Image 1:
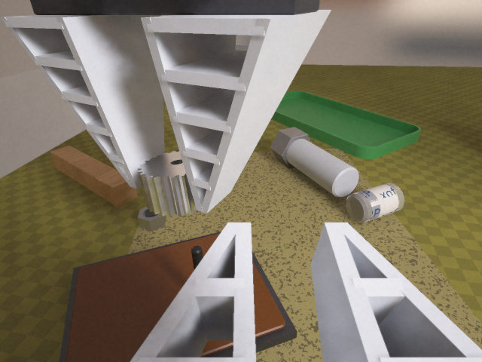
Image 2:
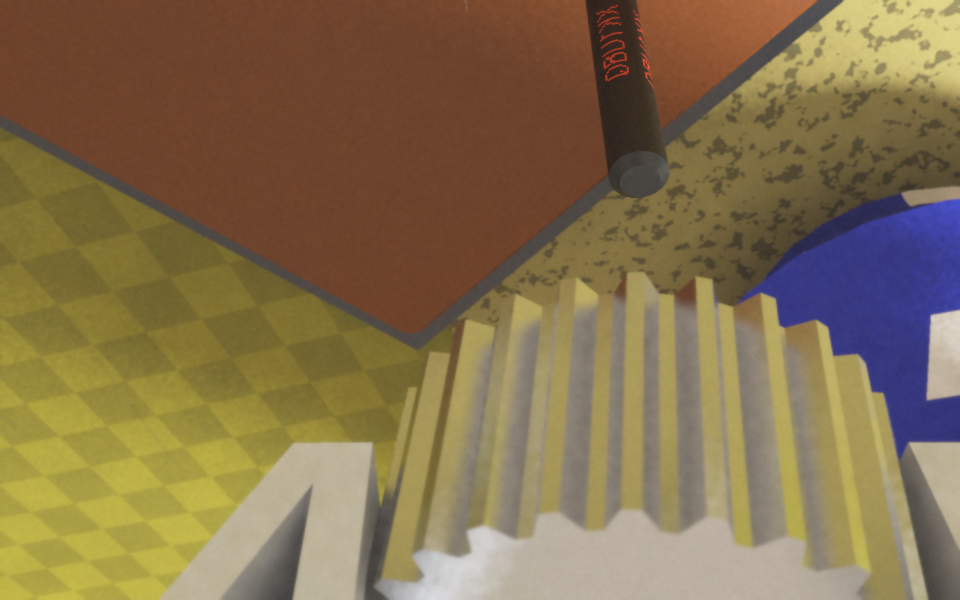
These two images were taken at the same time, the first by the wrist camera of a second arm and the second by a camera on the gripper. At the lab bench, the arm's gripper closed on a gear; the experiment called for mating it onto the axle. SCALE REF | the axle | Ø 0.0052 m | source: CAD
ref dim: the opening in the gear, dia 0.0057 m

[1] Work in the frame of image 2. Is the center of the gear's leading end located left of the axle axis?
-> yes

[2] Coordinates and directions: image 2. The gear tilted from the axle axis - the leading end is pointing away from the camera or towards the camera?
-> away

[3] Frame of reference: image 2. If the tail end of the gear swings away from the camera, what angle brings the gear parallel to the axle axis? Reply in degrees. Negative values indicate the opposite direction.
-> +5

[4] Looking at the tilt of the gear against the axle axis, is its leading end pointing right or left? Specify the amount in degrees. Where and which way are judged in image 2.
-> 6° right
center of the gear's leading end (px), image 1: [184, 197]
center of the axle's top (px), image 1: [196, 248]
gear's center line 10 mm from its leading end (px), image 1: [180, 176]
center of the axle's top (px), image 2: [640, 181]
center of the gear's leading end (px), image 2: [638, 452]
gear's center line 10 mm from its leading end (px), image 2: [637, 582]
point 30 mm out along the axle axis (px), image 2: [687, 475]
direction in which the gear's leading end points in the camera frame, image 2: [0.12, -0.68, 0.73]
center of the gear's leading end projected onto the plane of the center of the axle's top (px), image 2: [604, 182]
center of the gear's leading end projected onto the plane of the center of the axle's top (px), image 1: [191, 246]
